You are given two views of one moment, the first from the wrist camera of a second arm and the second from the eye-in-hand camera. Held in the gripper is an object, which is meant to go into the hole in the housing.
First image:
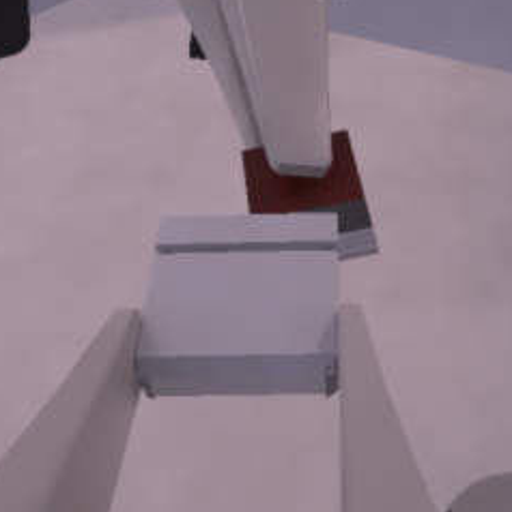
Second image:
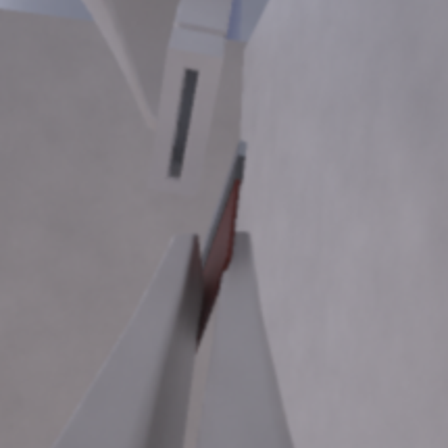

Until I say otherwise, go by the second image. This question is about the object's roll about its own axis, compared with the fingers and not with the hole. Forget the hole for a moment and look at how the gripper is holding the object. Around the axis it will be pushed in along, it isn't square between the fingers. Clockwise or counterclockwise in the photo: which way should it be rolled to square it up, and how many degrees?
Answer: counterclockwise, 22 degrees

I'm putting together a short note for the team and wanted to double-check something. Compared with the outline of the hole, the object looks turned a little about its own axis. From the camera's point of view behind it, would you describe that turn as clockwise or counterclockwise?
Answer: Clockwise

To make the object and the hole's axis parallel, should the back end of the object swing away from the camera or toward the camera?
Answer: away

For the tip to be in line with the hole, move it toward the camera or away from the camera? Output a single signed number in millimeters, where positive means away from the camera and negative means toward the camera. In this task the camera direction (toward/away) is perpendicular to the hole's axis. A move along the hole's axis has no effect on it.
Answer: -9

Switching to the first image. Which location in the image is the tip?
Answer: [318, 262]

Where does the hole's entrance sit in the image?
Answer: [250, 233]

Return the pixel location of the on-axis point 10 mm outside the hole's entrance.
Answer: [255, 182]

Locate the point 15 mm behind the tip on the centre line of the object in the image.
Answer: [303, 189]

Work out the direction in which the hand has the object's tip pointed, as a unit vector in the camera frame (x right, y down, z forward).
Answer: [0.14, 0.74, -0.66]

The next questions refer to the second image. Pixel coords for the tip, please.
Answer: [225, 193]

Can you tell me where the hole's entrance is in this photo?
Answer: [183, 127]

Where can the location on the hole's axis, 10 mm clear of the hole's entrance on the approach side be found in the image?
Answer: [173, 175]

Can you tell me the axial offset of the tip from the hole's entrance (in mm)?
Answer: 1 mm

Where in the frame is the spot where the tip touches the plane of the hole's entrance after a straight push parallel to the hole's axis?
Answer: [225, 186]

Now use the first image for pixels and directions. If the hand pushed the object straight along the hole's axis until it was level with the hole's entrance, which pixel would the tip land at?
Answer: [318, 270]

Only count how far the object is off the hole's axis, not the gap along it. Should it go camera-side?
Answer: Yes.

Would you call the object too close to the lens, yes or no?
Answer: No
